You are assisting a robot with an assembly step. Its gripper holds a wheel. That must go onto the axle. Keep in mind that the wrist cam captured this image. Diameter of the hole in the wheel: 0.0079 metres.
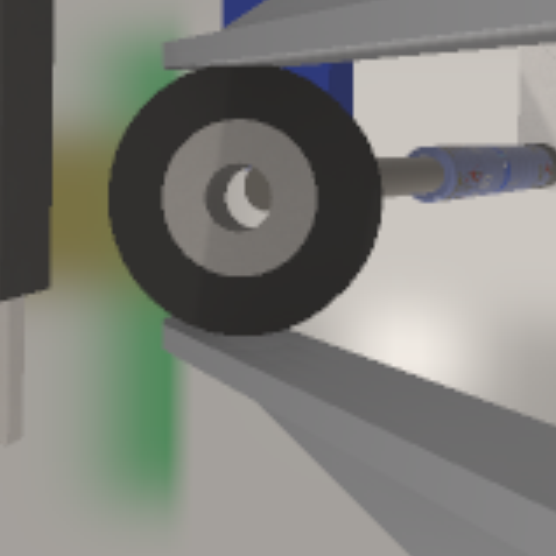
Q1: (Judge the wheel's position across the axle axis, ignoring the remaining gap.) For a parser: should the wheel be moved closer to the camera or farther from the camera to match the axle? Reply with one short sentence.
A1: It should be moved farther from the camera.
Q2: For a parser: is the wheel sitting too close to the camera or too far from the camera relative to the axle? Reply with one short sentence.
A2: It is too close to the camera.
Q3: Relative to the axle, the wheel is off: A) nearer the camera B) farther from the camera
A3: A
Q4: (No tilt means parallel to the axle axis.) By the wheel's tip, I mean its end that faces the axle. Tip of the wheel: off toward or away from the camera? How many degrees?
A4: Away, 21°
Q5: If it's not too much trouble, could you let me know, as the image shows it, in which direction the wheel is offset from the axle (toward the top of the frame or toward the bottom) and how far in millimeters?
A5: Toward the bottom of the frame, 1.3 mm
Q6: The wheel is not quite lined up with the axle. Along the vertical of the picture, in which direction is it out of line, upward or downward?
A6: Downward
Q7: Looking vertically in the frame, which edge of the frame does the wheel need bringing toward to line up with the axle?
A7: The top edge
